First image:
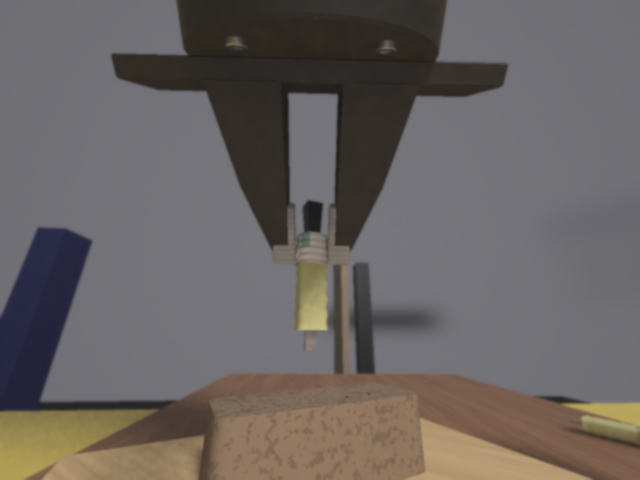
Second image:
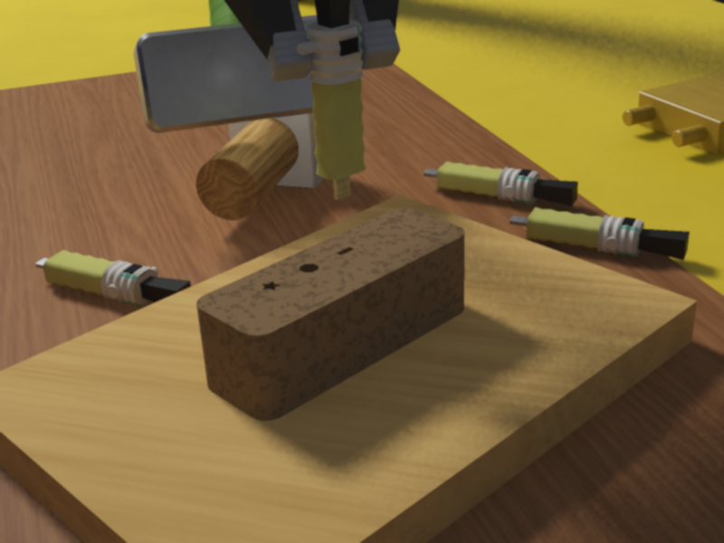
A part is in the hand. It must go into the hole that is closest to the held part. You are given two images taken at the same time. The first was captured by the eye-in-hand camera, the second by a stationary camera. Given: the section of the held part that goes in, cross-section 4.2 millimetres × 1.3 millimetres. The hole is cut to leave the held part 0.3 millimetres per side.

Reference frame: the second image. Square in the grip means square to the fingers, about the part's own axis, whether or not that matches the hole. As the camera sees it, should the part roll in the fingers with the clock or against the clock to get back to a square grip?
with the clock

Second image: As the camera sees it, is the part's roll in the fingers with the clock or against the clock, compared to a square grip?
against the clock

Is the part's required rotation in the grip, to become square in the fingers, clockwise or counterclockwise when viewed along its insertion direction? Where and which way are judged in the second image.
Clockwise
